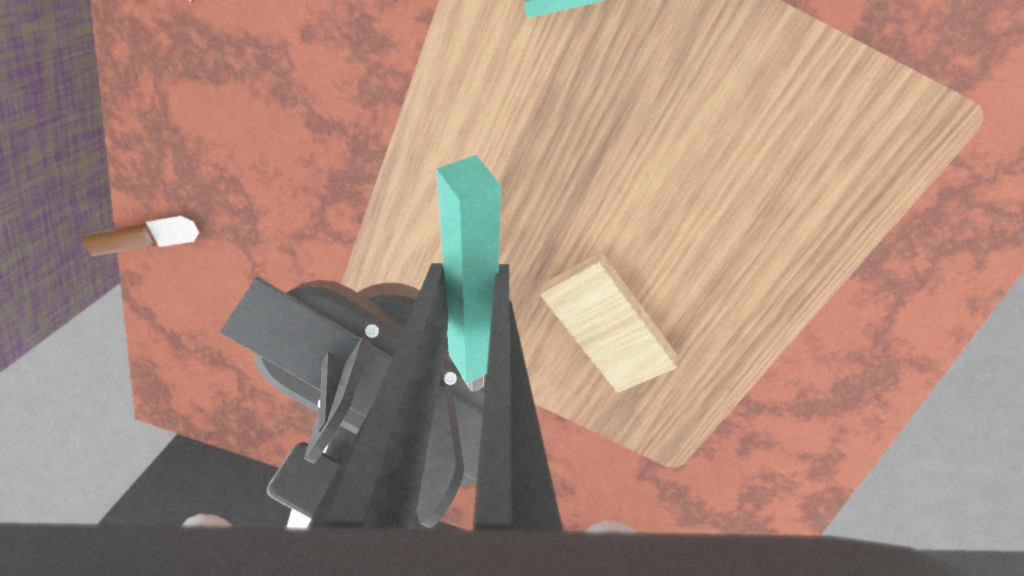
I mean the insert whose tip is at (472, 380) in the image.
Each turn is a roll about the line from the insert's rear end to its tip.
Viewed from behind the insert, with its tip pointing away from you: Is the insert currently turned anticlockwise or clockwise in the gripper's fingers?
anticlockwise

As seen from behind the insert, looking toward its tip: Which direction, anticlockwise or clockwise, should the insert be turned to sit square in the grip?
clockwise

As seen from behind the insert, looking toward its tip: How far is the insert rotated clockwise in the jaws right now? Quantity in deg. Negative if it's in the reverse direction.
-31
